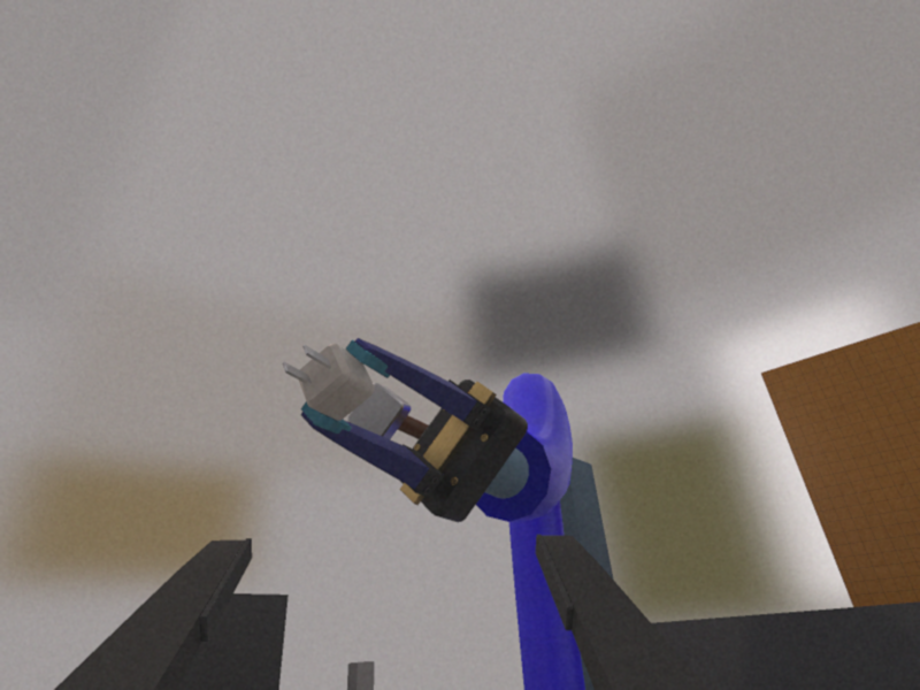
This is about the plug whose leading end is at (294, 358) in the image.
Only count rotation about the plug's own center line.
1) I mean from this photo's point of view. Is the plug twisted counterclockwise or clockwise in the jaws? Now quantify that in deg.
18 degrees clockwise
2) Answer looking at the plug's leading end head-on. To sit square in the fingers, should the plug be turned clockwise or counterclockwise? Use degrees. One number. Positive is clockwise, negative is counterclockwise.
-18
